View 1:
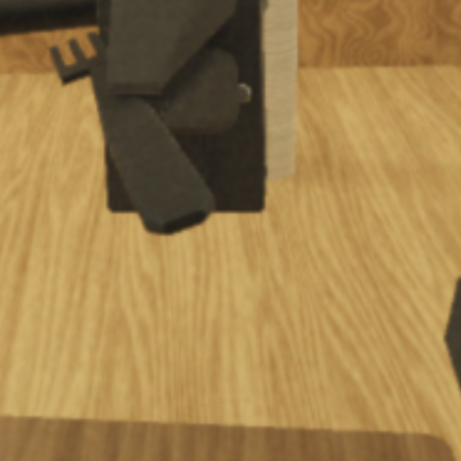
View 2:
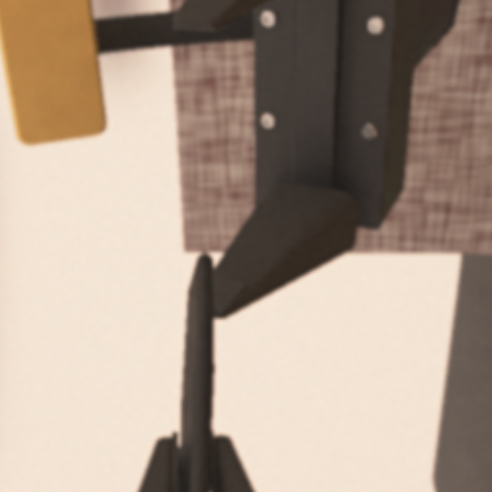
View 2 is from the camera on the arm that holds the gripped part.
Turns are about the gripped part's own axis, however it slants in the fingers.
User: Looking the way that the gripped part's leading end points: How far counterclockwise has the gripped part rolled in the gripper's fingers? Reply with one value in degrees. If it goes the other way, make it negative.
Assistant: -17
